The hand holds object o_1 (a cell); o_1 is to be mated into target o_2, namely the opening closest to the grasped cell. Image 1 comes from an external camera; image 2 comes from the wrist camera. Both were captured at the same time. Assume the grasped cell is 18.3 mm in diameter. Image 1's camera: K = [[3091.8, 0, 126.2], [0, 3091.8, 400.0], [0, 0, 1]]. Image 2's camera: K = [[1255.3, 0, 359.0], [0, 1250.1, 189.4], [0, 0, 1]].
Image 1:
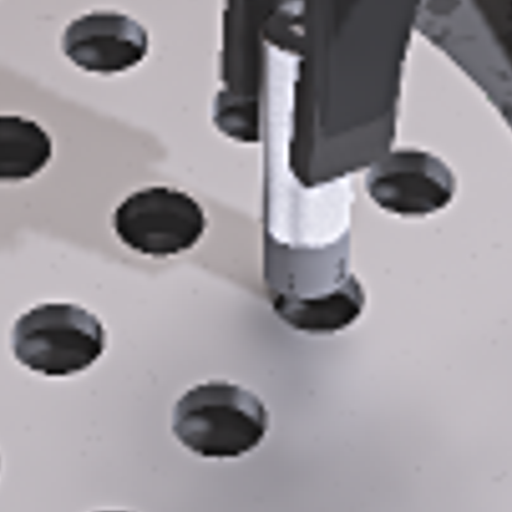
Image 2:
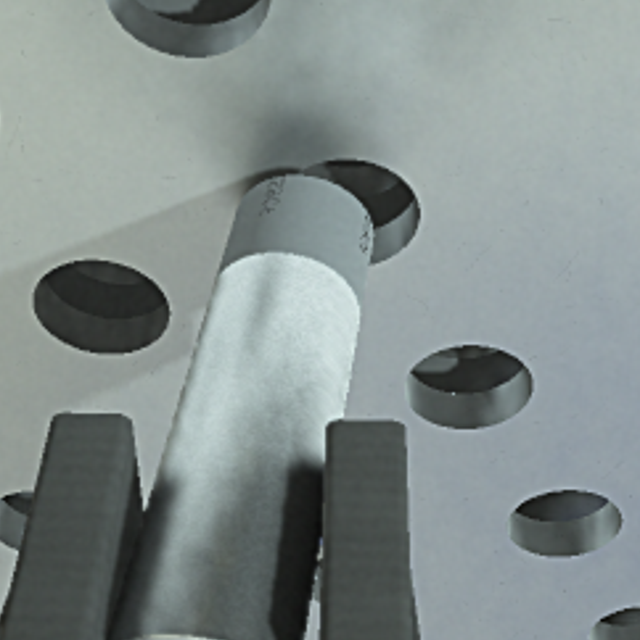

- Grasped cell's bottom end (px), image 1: [306, 270]
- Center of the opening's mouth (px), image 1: [317, 297]
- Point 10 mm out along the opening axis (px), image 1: [320, 265]
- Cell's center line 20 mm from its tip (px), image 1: [306, 199]
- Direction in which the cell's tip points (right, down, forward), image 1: [0.03, 0.71, 0.71]
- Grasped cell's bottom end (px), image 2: [304, 227]
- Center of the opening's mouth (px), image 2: [346, 215]
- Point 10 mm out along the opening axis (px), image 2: [345, 268]
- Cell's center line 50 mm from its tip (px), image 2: [227, 553]
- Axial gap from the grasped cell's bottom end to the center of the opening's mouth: 2.8 mm
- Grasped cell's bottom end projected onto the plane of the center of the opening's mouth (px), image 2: [305, 213]
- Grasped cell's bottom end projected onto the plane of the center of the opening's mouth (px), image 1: [305, 279]
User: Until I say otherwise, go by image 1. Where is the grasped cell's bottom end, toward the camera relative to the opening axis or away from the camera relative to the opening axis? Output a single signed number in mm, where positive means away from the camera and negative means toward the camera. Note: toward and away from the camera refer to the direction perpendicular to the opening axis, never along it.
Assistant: +4.7
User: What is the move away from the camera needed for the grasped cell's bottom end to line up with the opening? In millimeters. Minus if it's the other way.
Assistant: -4.7
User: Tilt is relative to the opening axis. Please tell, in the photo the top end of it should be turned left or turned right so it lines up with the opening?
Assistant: right
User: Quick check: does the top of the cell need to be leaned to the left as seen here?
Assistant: No.
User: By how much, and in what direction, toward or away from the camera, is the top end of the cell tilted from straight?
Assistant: 6° away from the camera
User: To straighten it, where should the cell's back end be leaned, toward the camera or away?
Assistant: It should be leaned toward the camera.
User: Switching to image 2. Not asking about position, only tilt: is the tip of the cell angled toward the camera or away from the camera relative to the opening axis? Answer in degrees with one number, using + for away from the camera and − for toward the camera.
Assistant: +1
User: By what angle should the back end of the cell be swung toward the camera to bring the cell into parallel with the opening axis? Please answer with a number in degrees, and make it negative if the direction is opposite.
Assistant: -1
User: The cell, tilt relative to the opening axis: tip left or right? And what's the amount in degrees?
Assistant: Right, 7°
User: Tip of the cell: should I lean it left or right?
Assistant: Left.
